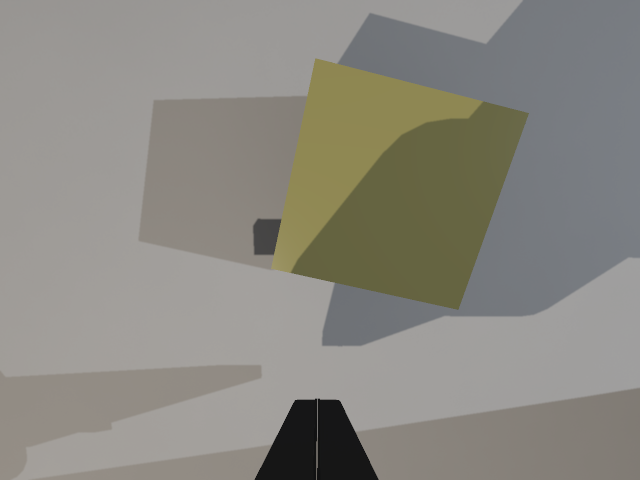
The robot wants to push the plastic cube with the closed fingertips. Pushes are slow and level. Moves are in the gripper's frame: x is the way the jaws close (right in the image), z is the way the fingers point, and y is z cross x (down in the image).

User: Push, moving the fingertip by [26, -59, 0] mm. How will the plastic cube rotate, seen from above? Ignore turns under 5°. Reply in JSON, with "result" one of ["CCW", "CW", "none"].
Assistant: {"result": "CCW"}

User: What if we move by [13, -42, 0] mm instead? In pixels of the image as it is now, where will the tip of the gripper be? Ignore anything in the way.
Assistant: [361, 287]
